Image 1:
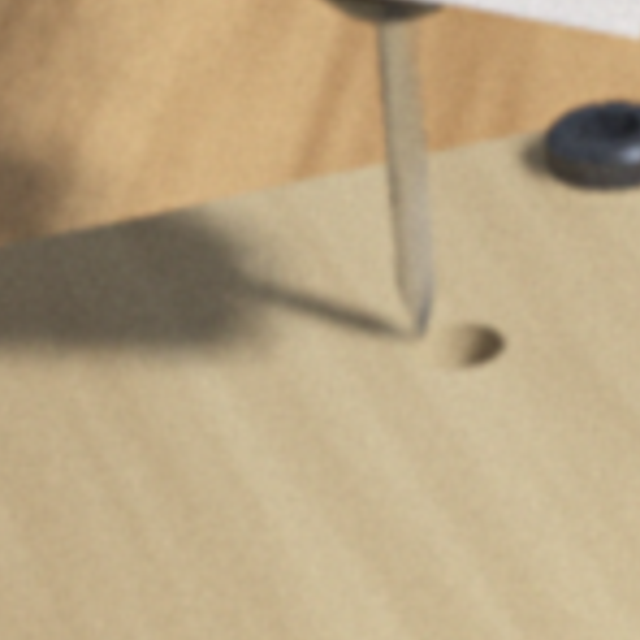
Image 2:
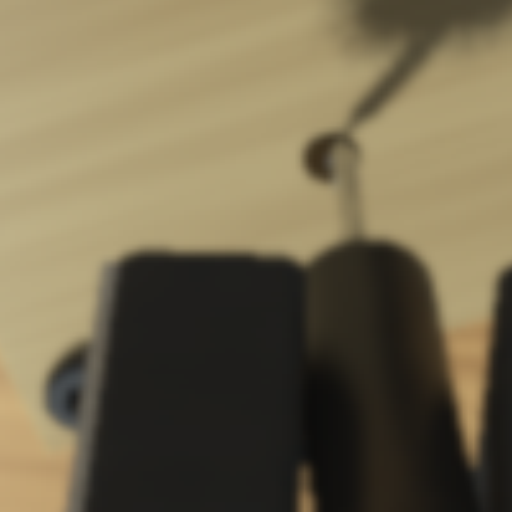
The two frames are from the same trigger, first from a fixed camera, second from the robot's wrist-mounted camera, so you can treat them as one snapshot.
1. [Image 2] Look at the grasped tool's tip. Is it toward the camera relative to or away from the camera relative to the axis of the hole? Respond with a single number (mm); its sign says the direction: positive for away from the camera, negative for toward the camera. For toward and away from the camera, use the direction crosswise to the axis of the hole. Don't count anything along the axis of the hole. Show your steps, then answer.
Image 2: tip at [340, 138], hole at [331, 157]
Image 1: tip at [421, 339], hole at [458, 346]
Let g be the gap along the axis, d the offset away from image 2's camera, and s the offset to the right in image 2
s ≈ 0.8 mm
In image 2 it looks -1.3 mm out along the axis: 0.54 g + 0.84 d = -1.3
In image 1 it looks 0.5 mm out along the axis: 0.88 g + 0.05 d + 0.48 s = 0.5
Solving: g = 0.2 mm, d = -1.7 mm
So: -1.7
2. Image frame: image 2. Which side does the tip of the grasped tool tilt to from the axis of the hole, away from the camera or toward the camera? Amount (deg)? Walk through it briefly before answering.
If it were straight, the grasped tool would be seen about 32° from end-on
It's seen about 32° from end-on
Its tail end leans 32 - 32 = 0°
So: 0°
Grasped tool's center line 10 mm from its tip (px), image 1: [405, 147]
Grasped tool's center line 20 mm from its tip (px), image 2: [364, 303]
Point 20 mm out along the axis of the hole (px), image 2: [354, 324]
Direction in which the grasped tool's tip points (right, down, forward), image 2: [-0.09, -0.41, 0.91]
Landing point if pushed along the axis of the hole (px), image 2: [340, 137]
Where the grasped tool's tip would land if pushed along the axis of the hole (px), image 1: [421, 342]
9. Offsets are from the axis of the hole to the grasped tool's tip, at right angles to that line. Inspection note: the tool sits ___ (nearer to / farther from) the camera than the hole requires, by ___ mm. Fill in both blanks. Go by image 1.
Farther from, 0.7 mm
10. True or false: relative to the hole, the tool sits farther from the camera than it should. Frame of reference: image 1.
True
